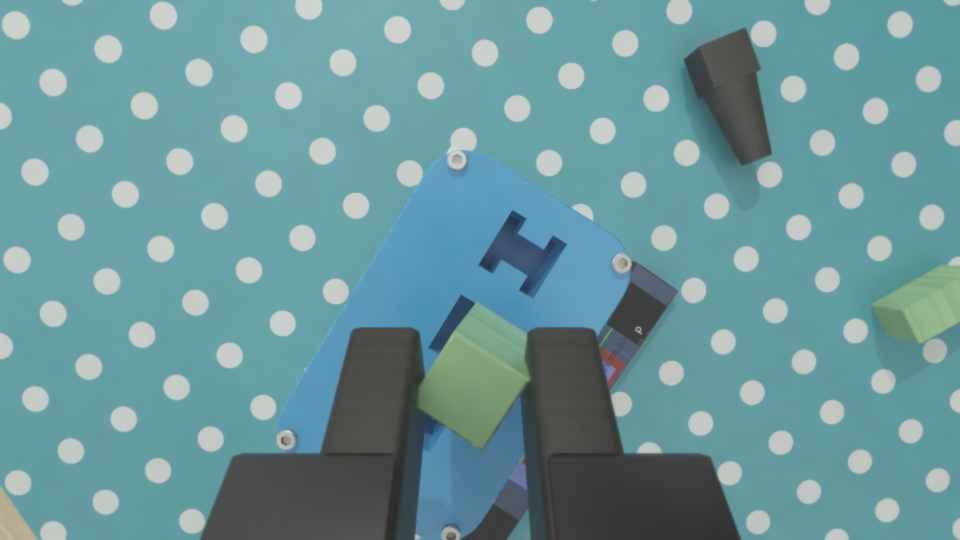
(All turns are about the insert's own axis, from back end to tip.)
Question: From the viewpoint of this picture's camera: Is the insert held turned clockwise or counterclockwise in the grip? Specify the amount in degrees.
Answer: 32° clockwise
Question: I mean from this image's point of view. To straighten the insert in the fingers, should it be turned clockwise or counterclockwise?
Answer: counterclockwise
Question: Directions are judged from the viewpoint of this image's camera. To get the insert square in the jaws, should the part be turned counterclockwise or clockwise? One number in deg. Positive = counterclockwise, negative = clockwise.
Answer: 32
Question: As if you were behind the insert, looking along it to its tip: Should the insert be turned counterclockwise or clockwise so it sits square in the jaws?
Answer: counterclockwise
